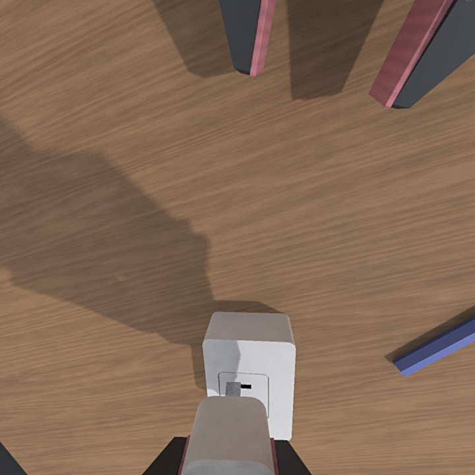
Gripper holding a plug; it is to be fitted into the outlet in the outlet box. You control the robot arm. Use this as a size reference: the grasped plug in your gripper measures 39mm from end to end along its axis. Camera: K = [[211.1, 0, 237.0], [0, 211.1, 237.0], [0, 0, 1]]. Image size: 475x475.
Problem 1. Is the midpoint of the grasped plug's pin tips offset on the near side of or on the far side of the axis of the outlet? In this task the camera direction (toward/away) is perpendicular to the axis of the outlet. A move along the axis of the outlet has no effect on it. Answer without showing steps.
near side

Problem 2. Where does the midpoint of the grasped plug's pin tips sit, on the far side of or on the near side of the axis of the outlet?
near side

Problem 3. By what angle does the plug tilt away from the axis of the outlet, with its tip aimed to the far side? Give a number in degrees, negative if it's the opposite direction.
14

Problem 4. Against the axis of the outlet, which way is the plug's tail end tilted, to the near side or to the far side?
near side

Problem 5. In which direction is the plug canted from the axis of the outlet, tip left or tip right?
left
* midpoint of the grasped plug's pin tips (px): (233, 396)
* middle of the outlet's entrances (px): (243, 396)
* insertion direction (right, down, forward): [0.10, -0.28, 0.96]
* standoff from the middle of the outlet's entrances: 4.0 mm
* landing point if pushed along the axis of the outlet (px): (234, 388)
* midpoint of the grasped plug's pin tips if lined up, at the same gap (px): (243, 405)
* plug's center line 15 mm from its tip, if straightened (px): (229, 436)
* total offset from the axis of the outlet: 6.5 mm
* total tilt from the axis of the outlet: 15°
